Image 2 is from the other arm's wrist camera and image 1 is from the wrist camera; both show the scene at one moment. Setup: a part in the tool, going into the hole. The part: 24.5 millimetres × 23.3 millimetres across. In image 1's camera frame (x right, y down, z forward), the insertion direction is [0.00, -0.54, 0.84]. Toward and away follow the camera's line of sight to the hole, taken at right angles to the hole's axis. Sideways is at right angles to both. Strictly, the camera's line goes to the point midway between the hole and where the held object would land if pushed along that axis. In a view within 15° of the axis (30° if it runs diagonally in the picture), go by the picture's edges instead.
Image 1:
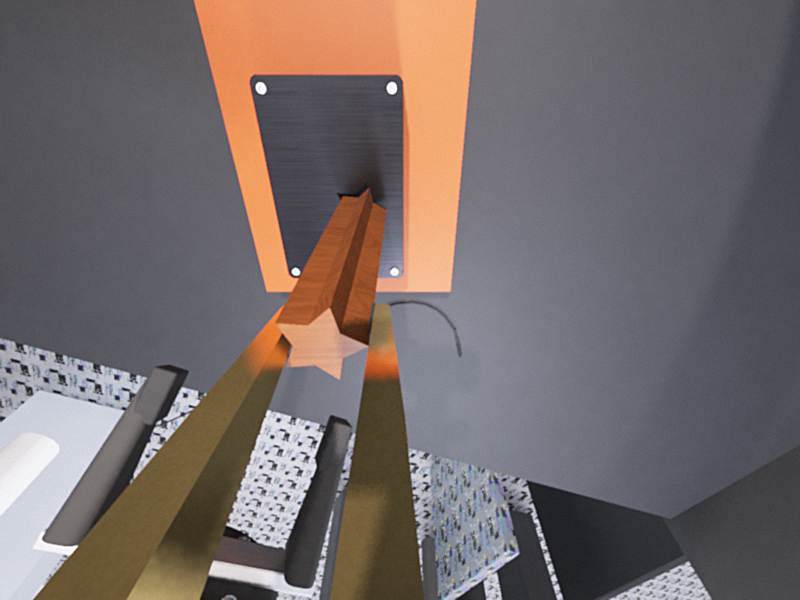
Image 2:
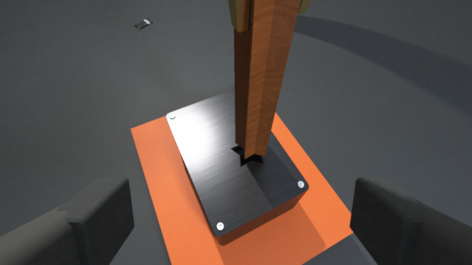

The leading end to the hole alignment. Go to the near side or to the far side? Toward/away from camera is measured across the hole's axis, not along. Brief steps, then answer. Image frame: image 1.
Image 1: leading end at [363, 210], hole at [359, 208]
Image 2: leading end at [252, 145], hole at [249, 151]
Let g be the gap along the axis, d the offset away from image 1's camera, and s the offset to the right in image 1
s ≈ 2.2 mm
In image 1 it looks -0.1 mm out along the axis: 0.32 g + 0.95 d - 0.02 s = -0.1
In image 2 it looks 4.4 mm out along the axis: 0.47 g - 0.86 d + 0.18 s = 4.4
Solving: g = 5.2 mm, d = -1.8 mm
Answer: far side
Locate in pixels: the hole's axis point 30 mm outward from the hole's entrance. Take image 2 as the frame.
[251, 129]
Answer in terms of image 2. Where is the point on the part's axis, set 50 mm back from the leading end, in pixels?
[257, 102]
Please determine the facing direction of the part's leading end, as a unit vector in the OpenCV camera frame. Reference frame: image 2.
[0.00, 0.54, 0.84]
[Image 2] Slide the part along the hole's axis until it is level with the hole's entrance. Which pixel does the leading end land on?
[251, 148]
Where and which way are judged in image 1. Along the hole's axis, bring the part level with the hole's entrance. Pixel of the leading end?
[364, 207]
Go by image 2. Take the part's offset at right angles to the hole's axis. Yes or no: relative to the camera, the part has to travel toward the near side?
Yes
